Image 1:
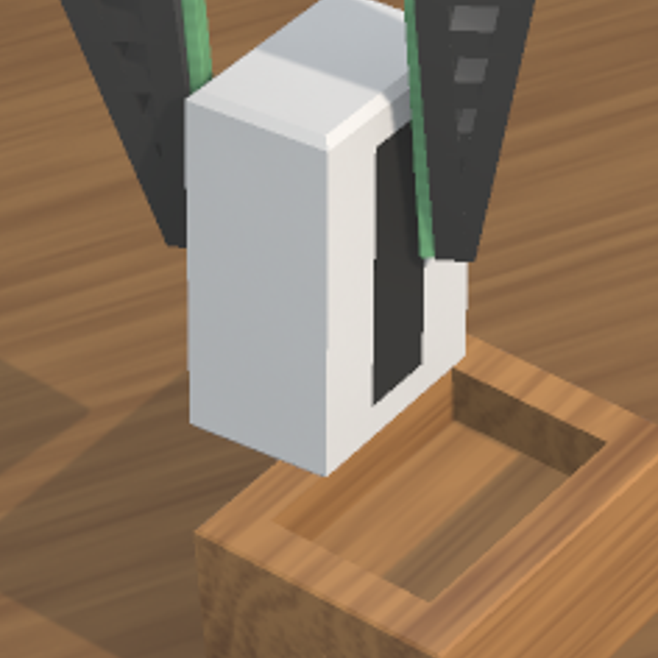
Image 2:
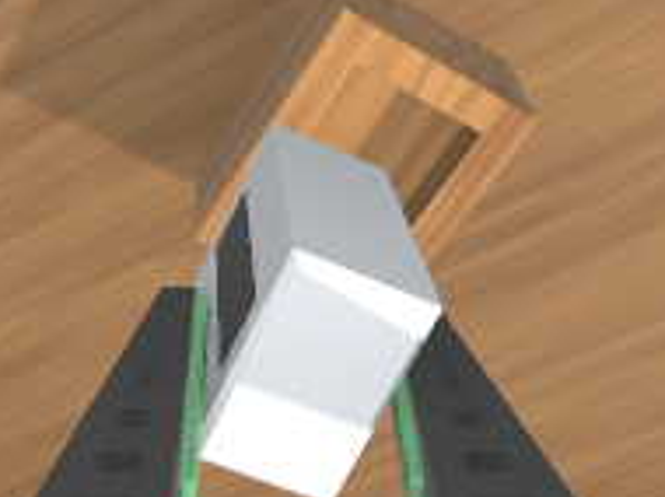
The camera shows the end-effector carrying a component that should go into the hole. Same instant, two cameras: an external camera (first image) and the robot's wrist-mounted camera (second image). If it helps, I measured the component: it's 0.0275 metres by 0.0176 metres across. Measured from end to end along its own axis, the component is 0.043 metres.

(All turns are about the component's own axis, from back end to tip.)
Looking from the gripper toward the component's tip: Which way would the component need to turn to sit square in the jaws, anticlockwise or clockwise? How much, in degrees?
anticlockwise, 25°
